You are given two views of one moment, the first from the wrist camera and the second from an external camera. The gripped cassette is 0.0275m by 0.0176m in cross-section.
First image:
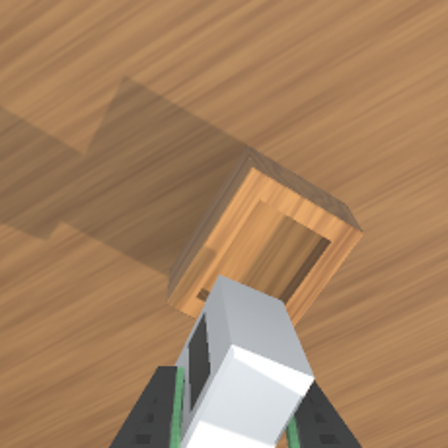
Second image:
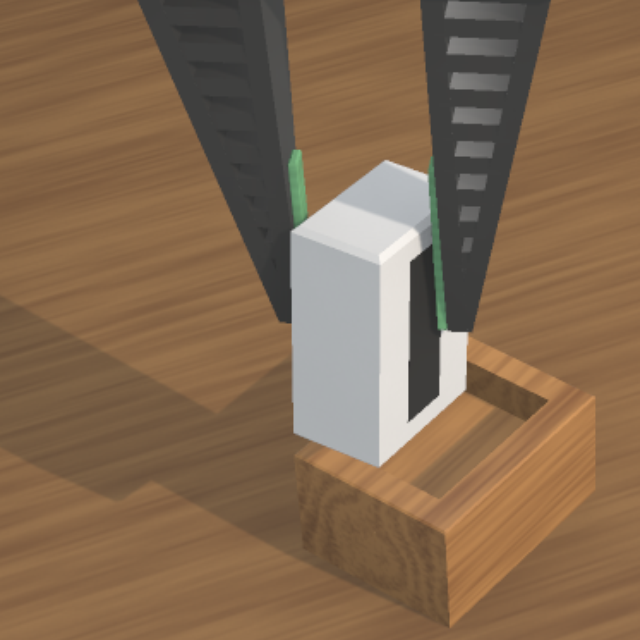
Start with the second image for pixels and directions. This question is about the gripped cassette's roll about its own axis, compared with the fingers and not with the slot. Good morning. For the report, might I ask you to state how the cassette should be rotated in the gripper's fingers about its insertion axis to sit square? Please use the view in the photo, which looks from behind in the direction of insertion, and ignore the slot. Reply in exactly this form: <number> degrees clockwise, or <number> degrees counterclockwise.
25 degrees counterclockwise
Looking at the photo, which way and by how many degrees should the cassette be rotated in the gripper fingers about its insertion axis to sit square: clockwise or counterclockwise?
counterclockwise, 25°
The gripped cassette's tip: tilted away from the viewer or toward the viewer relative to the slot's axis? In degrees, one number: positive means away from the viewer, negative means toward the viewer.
-6
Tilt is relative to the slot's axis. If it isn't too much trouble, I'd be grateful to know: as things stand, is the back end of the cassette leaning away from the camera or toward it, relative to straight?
Away
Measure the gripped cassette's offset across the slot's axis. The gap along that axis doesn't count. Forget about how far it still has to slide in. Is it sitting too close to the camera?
Yes
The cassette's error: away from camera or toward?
Toward the camera.
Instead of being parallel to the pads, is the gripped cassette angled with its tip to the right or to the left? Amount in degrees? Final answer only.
3° left
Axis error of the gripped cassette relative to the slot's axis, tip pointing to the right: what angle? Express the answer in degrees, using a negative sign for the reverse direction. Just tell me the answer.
-3
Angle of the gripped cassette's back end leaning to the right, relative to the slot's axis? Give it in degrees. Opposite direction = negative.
+3
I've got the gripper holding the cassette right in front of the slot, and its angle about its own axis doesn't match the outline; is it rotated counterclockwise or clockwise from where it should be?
It's rotated 6° counterclockwise from where it should be.
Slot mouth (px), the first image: [262, 270]
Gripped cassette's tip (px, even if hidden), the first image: [227, 332]
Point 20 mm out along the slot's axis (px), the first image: [268, 305]
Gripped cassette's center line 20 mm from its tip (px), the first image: [233, 368]
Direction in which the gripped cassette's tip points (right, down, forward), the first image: [-0.05, -0.35, 0.94]
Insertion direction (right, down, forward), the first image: [-0.01, -0.45, 0.89]
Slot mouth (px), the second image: [446, 424]
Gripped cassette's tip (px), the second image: [380, 415]
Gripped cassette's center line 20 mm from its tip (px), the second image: [381, 320]
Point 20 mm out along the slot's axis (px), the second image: [442, 339]
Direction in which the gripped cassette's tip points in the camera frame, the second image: [-0.04, 0.82, 0.58]
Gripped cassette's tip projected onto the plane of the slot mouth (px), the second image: [384, 466]
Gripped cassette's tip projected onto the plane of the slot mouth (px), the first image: [226, 310]
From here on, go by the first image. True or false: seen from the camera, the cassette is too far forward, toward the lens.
False
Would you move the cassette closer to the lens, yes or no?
Yes
